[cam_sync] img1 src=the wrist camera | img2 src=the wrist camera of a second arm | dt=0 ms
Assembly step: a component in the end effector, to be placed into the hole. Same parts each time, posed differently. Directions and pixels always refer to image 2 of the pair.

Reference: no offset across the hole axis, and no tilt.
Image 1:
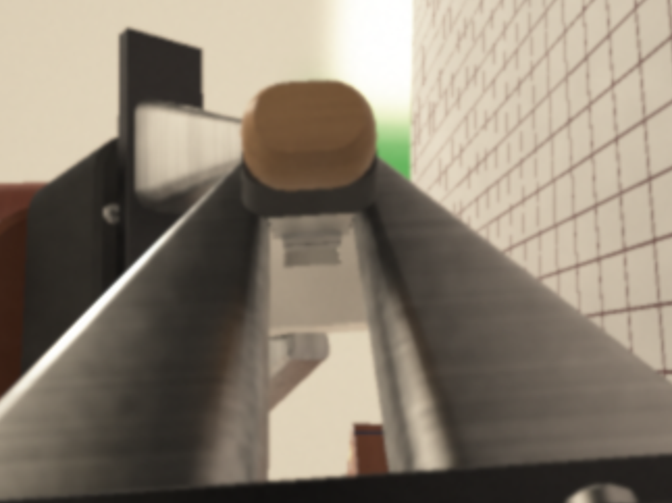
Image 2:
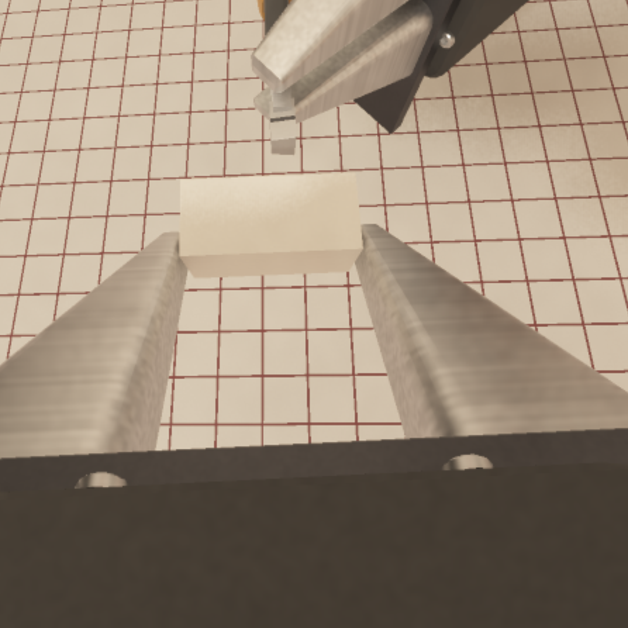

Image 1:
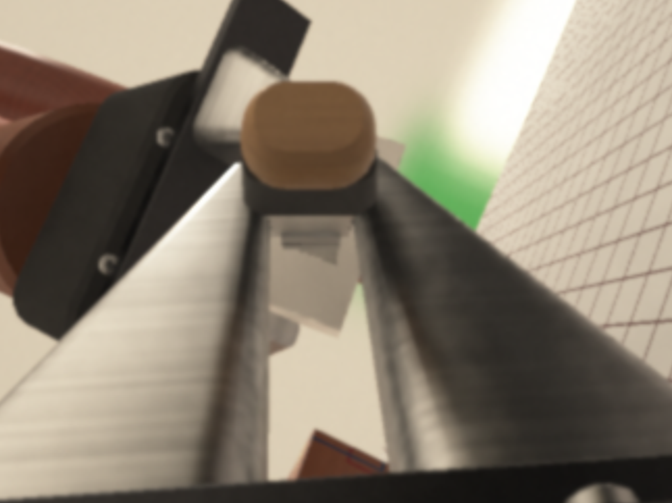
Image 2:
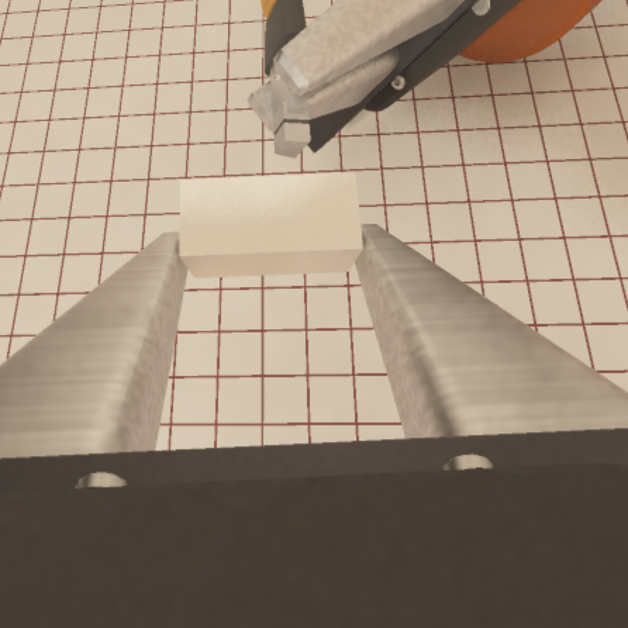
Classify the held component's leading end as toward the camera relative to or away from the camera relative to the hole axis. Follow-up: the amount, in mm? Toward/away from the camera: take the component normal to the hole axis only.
0.0 mm
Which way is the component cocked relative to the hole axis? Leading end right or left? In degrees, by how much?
0 degrees
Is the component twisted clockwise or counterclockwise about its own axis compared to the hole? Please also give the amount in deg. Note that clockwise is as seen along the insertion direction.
Counterclockwise, 20 degrees
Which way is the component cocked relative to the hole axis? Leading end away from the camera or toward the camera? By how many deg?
0 degrees
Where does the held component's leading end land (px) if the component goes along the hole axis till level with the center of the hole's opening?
[293, 191]
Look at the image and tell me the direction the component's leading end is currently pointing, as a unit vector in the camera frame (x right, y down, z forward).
[0.04, 0.95, -0.29]
